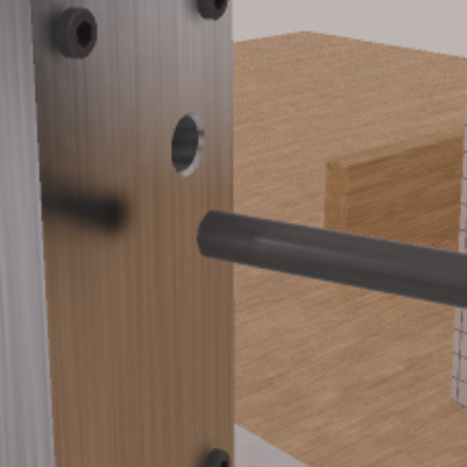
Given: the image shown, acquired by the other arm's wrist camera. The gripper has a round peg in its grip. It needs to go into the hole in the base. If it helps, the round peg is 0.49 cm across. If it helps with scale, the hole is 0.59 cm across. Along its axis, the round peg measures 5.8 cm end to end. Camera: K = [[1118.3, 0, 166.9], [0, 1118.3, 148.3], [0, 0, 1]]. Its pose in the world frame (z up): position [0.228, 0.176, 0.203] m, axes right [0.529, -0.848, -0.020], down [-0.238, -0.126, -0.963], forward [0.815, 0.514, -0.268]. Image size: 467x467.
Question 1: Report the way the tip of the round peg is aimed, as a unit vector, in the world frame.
[-0.04, 1.00, 0.01]
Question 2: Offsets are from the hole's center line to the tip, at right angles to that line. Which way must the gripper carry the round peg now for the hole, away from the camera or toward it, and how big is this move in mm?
Away from the camera, 2 mm.
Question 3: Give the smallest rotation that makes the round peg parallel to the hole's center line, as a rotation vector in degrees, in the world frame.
[-1, 0, -2]
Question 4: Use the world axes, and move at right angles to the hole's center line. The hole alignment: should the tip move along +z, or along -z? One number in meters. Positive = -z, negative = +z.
-0.007
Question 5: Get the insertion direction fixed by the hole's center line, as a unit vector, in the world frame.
[0.00, 1.00, 0.00]
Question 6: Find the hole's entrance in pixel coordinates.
[188, 144]
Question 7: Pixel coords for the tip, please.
[206, 232]
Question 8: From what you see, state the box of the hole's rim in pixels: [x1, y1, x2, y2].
[173, 116, 202, 171]
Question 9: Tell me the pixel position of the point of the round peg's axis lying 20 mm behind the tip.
[397, 268]
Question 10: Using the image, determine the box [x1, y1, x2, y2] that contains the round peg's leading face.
[196, 213, 215, 252]
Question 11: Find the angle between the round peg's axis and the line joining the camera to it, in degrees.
64.3 degrees
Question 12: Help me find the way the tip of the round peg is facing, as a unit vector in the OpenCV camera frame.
[-0.87, -0.13, 0.48]
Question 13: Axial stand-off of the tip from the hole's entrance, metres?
0.005 m
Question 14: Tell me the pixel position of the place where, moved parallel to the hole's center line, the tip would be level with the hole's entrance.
[162, 224]
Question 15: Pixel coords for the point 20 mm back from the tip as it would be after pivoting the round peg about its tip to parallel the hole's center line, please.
[394, 268]
